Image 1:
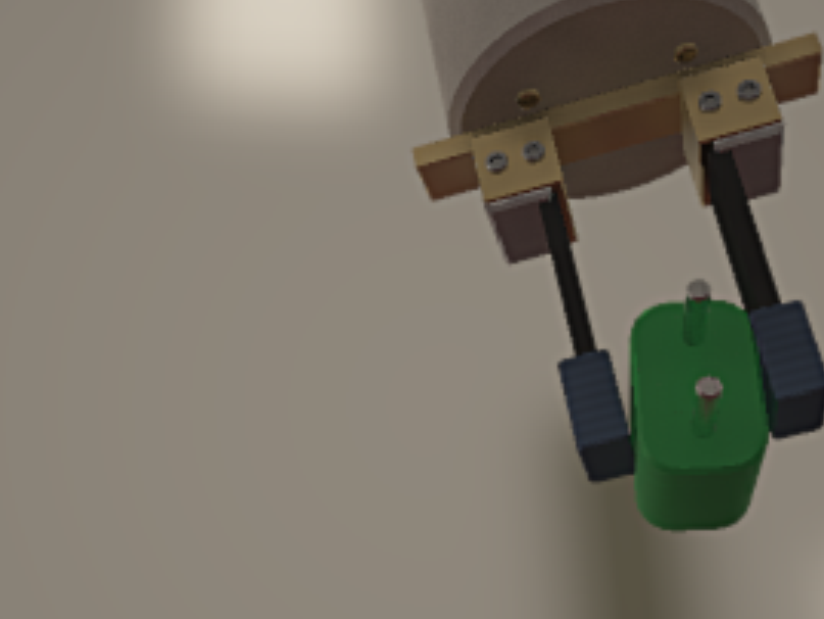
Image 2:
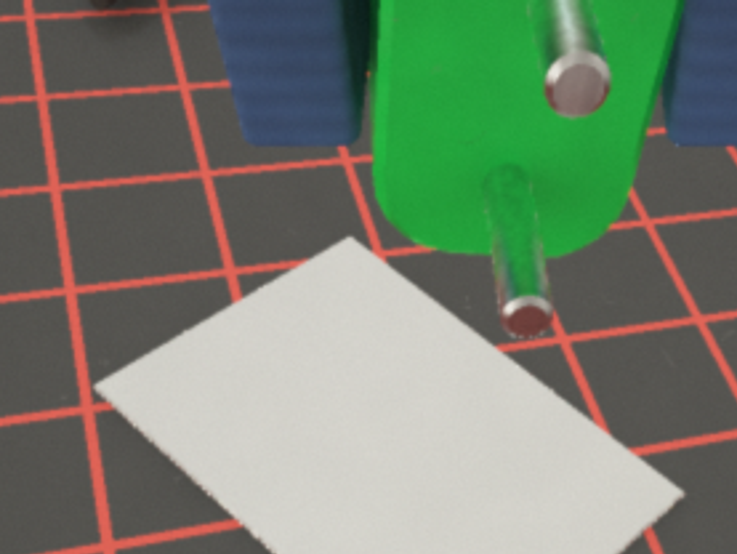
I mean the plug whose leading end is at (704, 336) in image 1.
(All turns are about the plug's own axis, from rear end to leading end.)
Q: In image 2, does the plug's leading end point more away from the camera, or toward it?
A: toward
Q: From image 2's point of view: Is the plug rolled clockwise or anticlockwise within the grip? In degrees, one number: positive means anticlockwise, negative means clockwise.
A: -9
